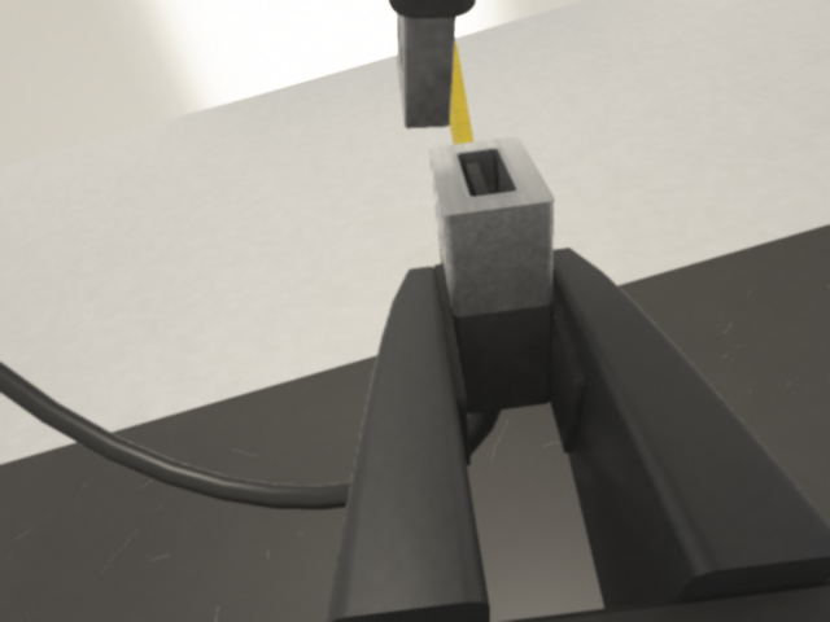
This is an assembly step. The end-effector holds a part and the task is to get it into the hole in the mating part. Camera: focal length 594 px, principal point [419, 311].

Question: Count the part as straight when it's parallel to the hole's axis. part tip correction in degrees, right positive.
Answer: 8
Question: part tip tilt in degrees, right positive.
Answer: -8
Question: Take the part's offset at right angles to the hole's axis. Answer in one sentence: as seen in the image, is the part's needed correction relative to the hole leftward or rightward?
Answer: Its needed correction is rightward.
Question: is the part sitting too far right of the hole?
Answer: no
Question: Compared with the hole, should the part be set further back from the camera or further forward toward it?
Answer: Further back
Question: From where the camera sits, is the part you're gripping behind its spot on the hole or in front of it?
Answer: In front
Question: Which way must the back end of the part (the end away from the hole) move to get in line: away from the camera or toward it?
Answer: Away from the camera
